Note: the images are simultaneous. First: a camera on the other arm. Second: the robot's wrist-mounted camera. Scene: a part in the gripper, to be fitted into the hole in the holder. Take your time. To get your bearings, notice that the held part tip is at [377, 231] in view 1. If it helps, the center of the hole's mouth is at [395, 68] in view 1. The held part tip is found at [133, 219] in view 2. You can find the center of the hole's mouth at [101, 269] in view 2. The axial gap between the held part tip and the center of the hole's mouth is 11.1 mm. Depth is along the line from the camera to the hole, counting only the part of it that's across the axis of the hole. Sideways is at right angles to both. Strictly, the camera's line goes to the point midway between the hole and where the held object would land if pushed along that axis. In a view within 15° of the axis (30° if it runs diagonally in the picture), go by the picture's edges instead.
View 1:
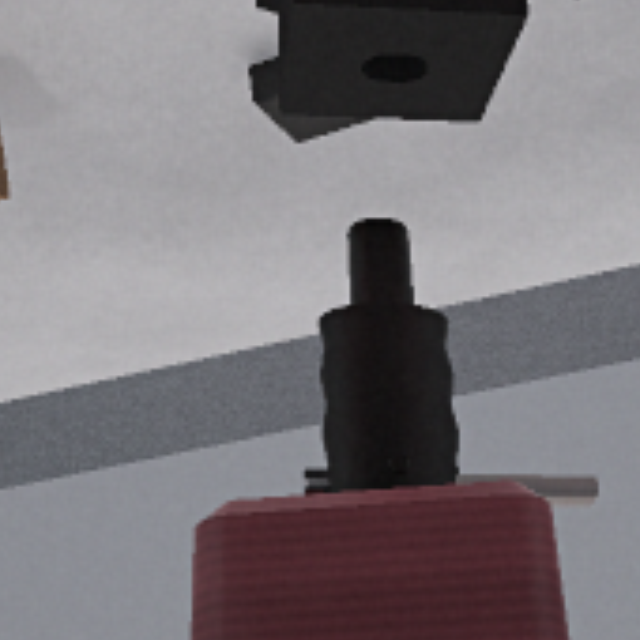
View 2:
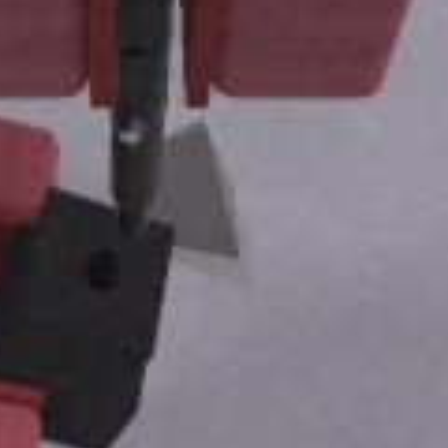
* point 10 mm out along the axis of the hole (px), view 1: [401, 215]
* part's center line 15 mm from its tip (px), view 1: [392, 452]
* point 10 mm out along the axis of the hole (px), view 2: [132, 211]
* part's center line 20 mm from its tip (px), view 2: [142, 47]
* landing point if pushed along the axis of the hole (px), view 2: [99, 283]
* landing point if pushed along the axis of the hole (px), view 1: [372, 67]

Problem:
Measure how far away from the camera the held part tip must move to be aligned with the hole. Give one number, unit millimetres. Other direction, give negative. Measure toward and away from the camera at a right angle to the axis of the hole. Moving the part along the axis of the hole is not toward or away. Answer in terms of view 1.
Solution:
0.3

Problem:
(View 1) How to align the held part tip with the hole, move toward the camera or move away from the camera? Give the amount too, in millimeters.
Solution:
away, 0.3 mm

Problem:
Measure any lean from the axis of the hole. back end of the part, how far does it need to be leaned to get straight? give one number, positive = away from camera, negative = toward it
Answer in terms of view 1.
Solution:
+15°
